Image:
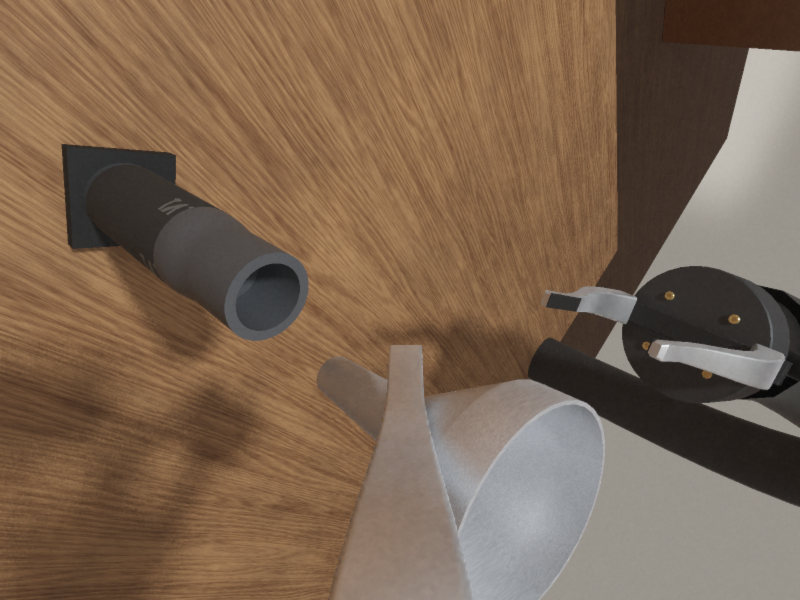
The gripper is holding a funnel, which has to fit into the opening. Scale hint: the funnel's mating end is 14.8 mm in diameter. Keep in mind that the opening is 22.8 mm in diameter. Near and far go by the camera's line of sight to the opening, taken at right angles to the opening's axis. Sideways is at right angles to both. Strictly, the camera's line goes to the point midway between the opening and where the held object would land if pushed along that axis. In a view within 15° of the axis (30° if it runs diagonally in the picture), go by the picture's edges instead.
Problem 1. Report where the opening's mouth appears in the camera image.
(269, 297)
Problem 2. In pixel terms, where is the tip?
(334, 375)
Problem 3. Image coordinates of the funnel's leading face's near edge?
(321, 366)
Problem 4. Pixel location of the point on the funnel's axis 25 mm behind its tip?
(385, 410)
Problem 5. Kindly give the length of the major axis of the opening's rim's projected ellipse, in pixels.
74
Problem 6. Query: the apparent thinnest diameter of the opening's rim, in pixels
56
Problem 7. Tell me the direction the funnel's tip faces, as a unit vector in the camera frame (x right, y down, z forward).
[-0.62, -0.23, 0.75]
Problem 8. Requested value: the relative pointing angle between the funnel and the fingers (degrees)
41
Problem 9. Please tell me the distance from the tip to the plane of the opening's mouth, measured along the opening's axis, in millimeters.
29.7
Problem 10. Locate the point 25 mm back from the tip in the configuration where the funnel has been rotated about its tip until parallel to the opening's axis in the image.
(396, 421)
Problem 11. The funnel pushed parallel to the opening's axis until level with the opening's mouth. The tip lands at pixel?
(276, 332)
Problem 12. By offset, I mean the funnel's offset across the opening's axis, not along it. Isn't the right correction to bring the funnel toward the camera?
Yes
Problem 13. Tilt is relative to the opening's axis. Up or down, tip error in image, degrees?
Down 2°
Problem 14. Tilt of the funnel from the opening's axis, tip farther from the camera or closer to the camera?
farther
